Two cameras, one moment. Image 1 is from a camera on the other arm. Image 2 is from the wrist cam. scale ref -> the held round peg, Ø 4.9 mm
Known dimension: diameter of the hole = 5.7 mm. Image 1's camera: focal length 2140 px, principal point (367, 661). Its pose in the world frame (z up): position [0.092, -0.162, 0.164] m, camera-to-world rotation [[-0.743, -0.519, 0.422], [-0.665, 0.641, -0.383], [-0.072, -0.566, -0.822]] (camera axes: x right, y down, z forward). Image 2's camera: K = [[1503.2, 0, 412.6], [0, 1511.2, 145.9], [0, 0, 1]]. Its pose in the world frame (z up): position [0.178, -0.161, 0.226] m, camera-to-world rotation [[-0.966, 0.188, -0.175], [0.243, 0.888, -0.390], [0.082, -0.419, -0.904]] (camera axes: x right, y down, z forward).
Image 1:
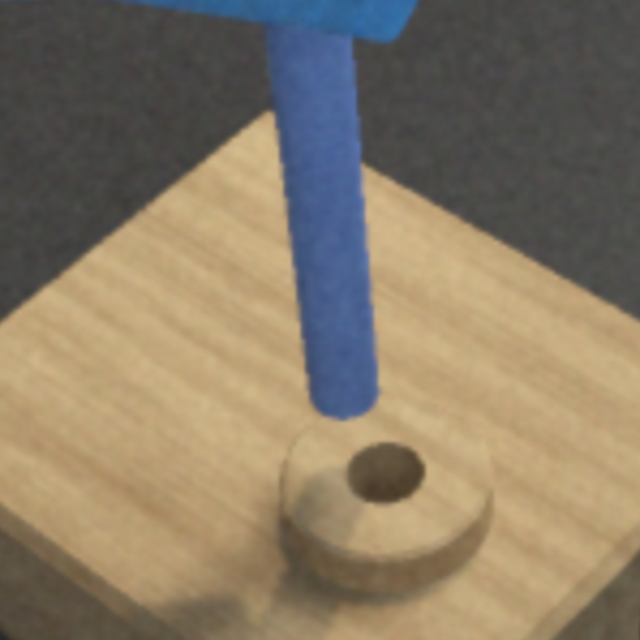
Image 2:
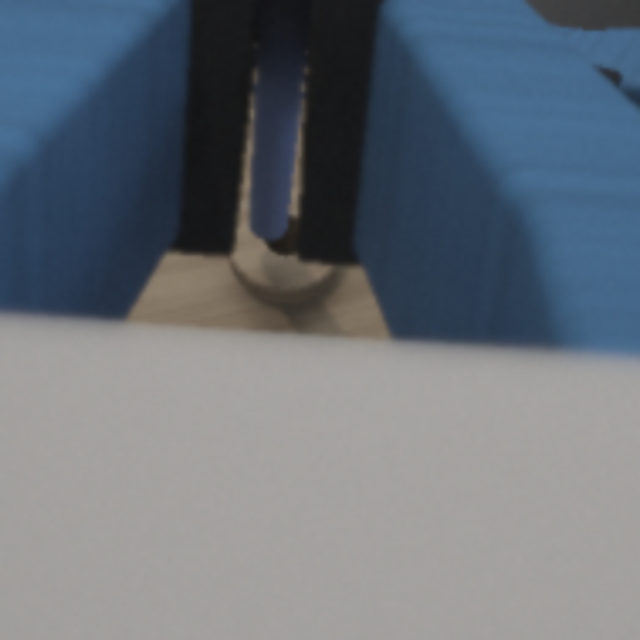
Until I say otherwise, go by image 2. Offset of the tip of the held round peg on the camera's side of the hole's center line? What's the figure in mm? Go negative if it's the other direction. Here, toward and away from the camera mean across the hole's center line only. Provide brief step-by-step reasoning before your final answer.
Image 2: tip at (268, 223), hole at (286, 235)
Image 1: tip at (344, 398), hole at (385, 473)
Let g be the gap along the axis, d the offset away from image 2's camera, and s the offset to the right in image 2
s ≈ -2.2 mm
In image 2 it looks 1.3 mm out along the axis: 0.37 g + 0.93 d + 0.01 s = 1.3
In image 1 it looks 5.4 mm out along the axis: 0.64 g + 0.41 d - 0.65 s = 5.4
Solving: g = 7.1 mm, d = -1.4 mm
Answer: 1.4
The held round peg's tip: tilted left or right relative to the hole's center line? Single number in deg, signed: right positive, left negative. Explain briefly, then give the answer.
Tip at (268, 223)
50 mm back along its center line: (284, 24)
If it were straight, that would be at (265, 21)
The difference has a component of 18.7 px right
At about 10.84 px/mm, that's 18.7 / 10.84 = 1.7 mm
Its top leans asin(1.7 / 50) = 2° that way, so its tip points left
Answer: -2
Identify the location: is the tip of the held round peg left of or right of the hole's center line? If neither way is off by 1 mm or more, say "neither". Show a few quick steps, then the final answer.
Tip at (268, 223), hole at (286, 235)
Gap along the axis ≈ 7.0 mm
Pushed straight in, it lands at (268, 244)
Its miss has a component of 17.7 px left
Scale that way ≈ 7.9 px/mm
Offset = 17.7 / 7.9 = 2.2 mm
Answer: Left
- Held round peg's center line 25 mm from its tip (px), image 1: (317, 125)
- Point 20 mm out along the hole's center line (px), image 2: (287, 171)
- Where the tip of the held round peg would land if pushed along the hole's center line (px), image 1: (352, 463)
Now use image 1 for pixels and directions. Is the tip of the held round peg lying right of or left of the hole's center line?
Left
